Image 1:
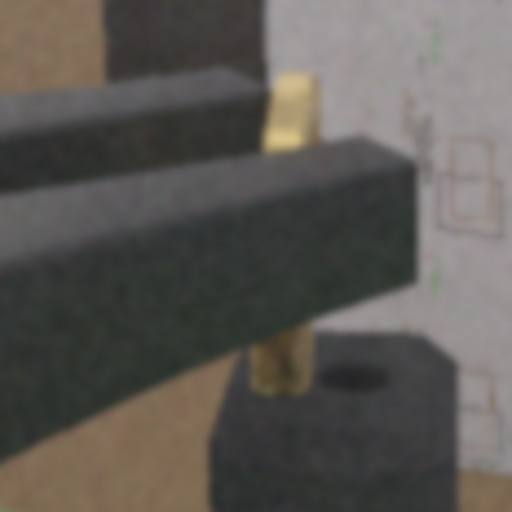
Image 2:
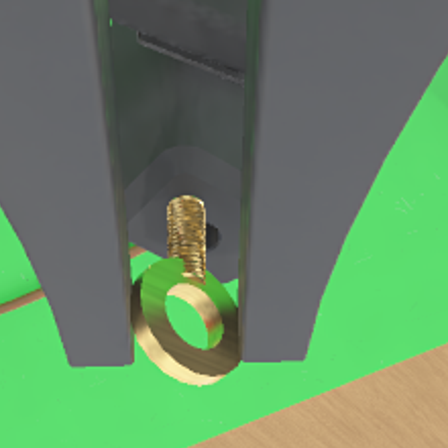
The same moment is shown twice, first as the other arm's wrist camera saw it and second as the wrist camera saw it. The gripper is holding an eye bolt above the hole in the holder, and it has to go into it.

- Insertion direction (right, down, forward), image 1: [0.02, 0.97, 0.23]
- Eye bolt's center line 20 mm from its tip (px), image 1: [296, 94]
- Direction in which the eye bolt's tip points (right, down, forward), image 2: [0.00, -0.86, 0.50]
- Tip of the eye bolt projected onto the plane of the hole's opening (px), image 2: [185, 195]
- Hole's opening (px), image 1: [353, 377]
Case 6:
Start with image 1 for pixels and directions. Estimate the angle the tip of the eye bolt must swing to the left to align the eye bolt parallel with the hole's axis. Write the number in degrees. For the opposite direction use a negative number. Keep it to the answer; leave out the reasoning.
-4
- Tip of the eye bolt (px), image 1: [279, 385]
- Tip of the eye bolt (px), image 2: [186, 206]
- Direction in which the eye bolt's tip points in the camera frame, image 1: [-0.06, 0.98, 0.20]
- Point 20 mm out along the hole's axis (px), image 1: [349, 98]
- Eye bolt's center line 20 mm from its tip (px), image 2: [187, 367]
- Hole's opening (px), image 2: [199, 238]
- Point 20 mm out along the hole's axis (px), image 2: [204, 383]
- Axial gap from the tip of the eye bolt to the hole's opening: 0.0017 m
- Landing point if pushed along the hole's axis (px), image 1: [280, 409]
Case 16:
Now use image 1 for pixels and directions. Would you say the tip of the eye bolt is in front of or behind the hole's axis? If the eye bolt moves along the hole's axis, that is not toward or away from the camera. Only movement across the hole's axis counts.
In front
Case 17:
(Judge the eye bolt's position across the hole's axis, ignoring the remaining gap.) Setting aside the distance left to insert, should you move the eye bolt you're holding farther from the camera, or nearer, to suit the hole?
Farther
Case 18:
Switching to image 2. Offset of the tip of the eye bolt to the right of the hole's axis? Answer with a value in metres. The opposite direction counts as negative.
-0.0013
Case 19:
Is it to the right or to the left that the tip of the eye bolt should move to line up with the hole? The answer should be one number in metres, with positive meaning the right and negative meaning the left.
0.0013
